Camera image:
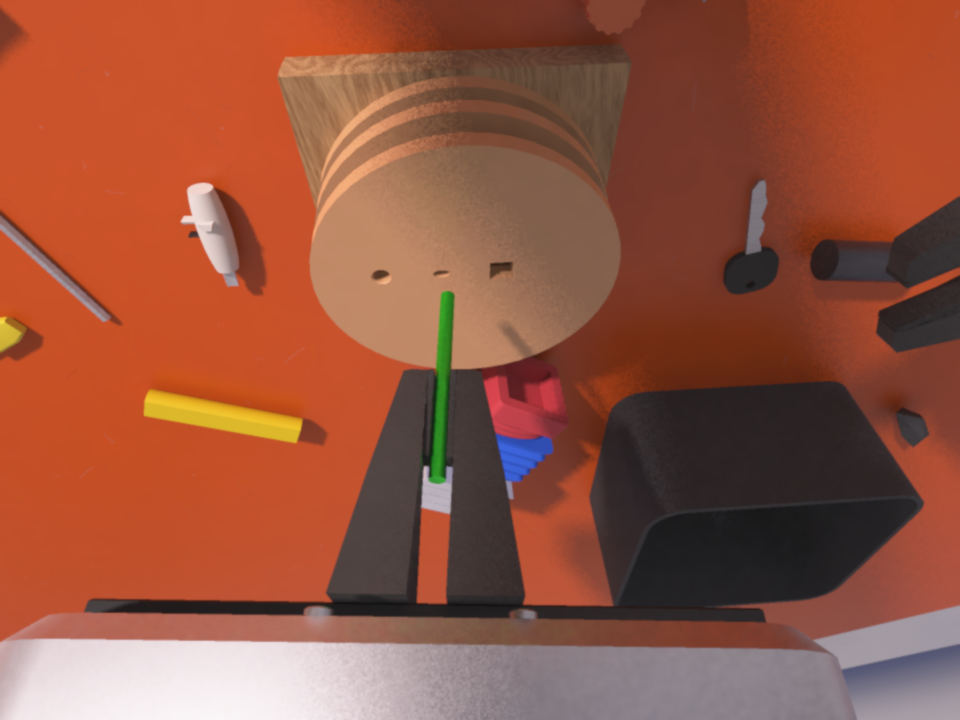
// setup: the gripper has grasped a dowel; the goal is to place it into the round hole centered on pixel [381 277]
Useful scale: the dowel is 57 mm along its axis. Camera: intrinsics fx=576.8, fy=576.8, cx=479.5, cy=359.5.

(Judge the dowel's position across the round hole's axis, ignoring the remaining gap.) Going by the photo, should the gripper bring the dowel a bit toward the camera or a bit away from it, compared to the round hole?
A bit away from the camera, 7.8 mm.

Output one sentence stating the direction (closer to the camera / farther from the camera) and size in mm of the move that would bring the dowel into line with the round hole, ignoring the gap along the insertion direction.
Move it 7.8 mm farther from the camera.

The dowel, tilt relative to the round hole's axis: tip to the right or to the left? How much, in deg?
right, 5°

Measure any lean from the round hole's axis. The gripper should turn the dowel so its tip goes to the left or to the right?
So the tip goes to the left.

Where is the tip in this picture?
(447, 295)

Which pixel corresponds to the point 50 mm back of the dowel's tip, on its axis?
(438, 451)

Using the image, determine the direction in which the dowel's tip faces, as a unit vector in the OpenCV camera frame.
[0.01, -0.81, 0.59]

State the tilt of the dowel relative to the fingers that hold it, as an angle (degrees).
0°

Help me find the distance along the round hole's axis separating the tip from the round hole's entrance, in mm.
14.7 mm

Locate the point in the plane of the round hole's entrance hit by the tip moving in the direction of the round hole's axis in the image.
(445, 259)

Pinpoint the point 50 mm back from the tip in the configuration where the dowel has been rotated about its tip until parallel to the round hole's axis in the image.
(455, 450)

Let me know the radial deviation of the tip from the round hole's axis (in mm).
21.2 mm
